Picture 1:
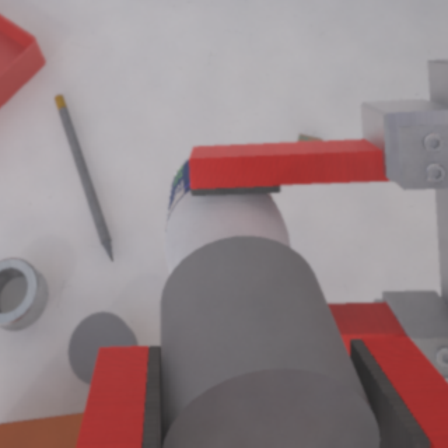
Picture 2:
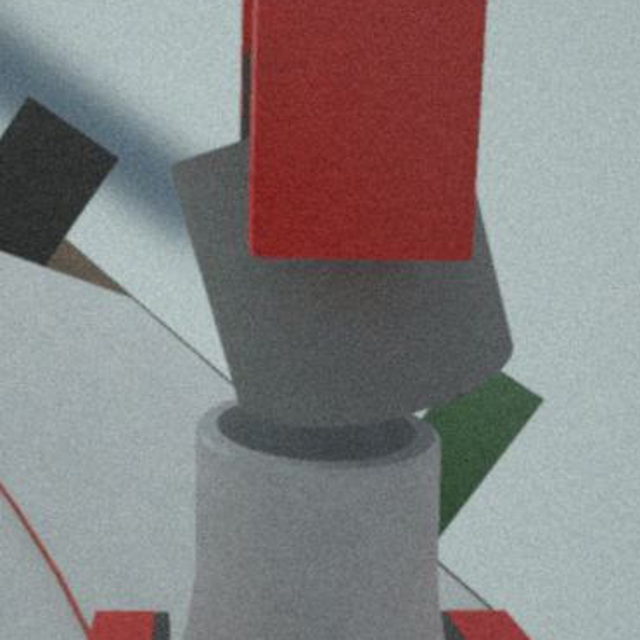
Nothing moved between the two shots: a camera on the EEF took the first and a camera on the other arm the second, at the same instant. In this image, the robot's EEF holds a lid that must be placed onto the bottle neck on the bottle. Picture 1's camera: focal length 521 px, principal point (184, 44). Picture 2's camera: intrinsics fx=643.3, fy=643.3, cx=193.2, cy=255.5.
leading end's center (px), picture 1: (240, 303)
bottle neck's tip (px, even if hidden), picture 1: (240, 318)
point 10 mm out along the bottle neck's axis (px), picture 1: (245, 343)
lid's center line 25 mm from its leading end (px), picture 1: (263, 417)
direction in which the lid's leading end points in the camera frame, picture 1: [-0.05, -0.27, 0.96]
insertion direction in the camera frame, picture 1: [0.01, 0.00, 1.00]
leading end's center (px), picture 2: (367, 366)
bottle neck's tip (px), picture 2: (313, 423)
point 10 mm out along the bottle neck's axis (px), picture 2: (314, 345)
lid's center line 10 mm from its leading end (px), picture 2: (347, 291)
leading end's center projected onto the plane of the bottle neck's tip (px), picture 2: (366, 422)
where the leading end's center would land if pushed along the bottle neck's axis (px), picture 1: (237, 287)

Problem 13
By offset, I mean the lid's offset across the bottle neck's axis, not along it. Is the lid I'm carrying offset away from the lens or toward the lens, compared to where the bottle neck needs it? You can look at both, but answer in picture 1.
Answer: It's offset toward the lens.

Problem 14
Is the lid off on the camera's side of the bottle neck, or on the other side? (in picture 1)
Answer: the camera's side

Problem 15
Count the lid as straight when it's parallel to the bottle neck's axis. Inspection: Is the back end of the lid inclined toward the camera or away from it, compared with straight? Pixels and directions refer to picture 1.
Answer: The back end is inclined 16.2° away from the camera.

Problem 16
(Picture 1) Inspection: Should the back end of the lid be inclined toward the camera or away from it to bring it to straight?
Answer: The back end should be inclined 16.2° toward the camera.

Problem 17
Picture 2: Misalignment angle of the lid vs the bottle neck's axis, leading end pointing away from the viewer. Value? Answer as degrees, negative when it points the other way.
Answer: 6.1

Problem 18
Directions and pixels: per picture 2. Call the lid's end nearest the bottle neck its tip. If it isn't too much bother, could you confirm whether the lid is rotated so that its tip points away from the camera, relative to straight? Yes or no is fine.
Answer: Yes
